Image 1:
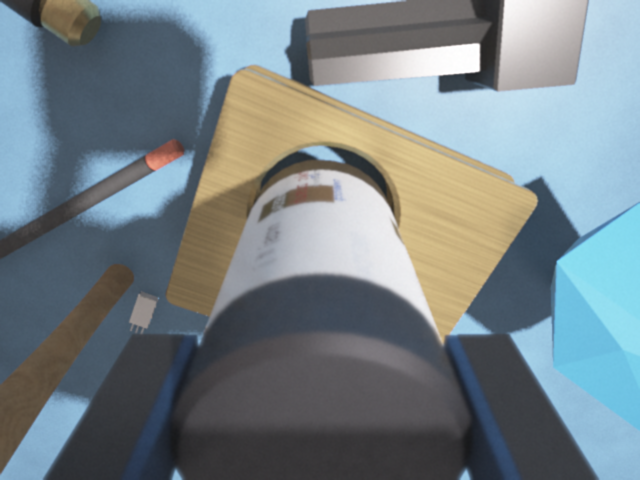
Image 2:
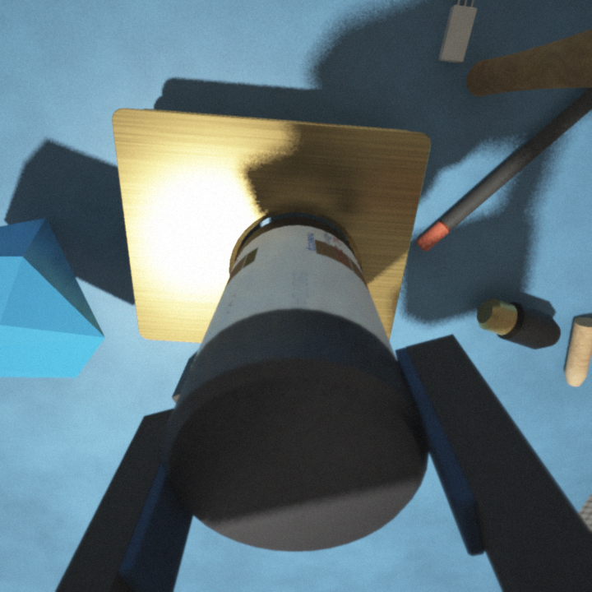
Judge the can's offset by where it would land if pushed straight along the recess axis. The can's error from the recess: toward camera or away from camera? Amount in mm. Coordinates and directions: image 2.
Toward camera, 1 mm.
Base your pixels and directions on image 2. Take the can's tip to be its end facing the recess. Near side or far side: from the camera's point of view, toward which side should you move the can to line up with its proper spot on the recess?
Far side
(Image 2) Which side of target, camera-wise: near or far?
Near.
